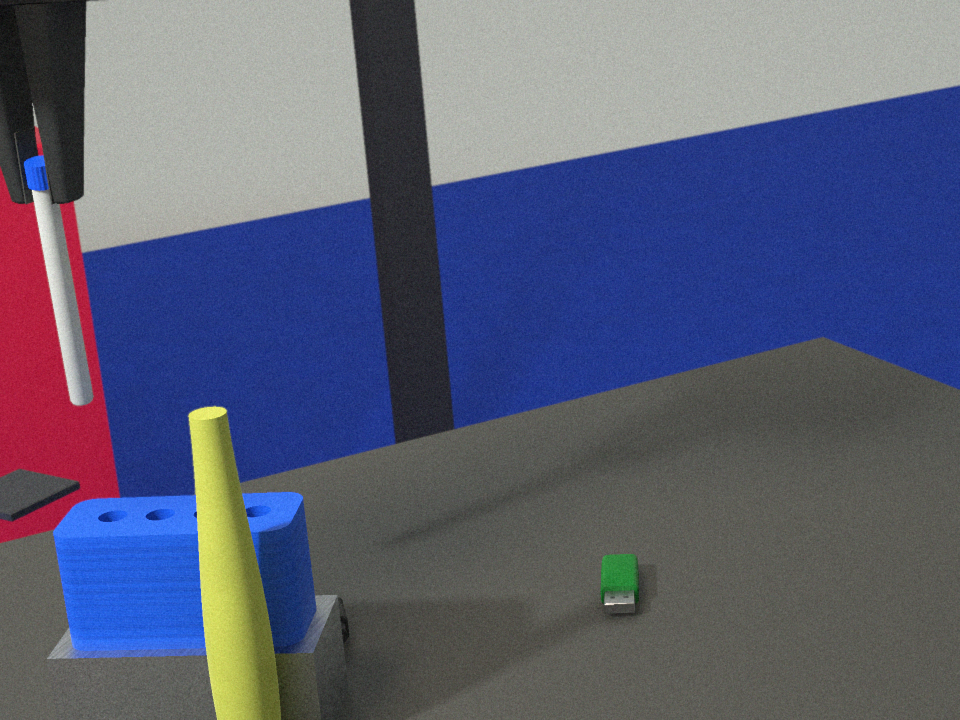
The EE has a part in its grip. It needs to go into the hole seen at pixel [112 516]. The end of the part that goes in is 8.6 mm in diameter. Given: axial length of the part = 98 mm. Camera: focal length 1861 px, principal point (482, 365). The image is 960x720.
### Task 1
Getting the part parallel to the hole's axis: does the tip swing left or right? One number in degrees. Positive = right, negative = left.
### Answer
-1

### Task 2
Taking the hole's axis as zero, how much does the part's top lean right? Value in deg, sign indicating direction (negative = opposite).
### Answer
-1

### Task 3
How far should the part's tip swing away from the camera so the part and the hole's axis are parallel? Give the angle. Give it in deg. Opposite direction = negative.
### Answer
-11

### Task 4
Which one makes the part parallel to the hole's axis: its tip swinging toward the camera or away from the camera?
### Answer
Toward

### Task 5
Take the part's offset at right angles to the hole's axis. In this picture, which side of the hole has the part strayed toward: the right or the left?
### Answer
It has strayed toward the left.

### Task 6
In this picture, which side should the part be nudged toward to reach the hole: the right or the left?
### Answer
It should be nudged toward the right.

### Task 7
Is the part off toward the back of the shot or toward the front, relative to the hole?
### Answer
Toward the back

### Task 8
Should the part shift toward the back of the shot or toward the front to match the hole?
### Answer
Toward the front
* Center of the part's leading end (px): (82, 400)
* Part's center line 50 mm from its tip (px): (61, 282)
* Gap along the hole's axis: 31 mm
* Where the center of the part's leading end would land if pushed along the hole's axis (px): (94, 477)
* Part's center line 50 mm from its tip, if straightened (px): (62, 273)
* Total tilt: 11 deg
